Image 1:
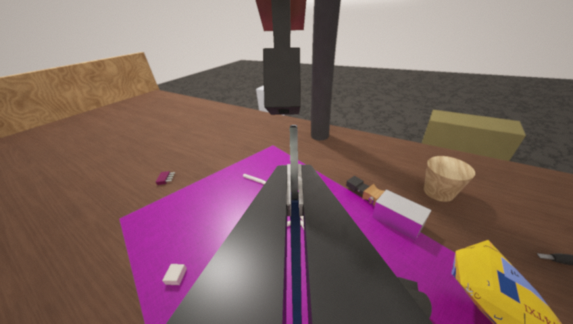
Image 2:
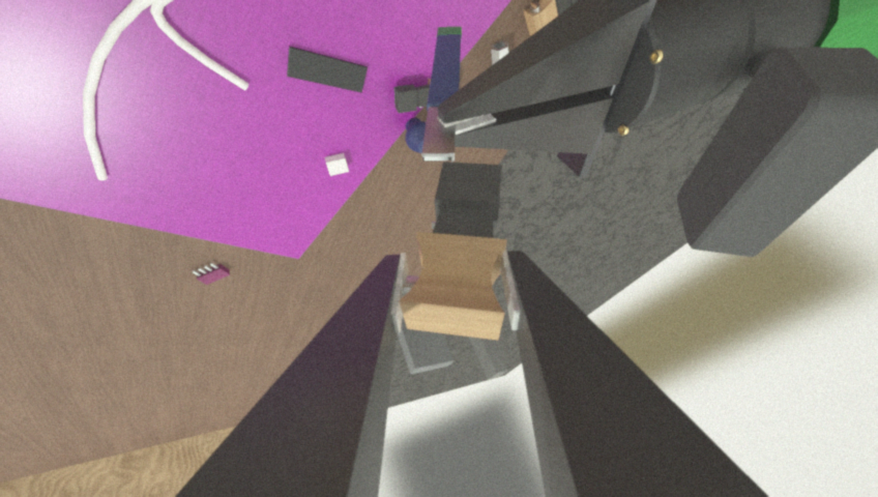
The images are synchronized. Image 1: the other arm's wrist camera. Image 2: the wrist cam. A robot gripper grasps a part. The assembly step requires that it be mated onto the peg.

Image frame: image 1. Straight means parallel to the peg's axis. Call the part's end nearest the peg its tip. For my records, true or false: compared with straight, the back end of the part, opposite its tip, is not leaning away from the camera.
False
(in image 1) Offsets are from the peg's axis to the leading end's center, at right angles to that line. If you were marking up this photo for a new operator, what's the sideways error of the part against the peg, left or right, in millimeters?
Left, 4.1 mm
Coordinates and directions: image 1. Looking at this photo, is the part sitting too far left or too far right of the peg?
It's sitting too far left.
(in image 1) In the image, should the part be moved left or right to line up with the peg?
Right
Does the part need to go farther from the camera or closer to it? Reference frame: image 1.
Farther from the camera, by 13.1 mm.
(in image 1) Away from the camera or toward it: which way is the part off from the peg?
toward
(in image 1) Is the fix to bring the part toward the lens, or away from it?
Away from the lens, 13.1 mm.
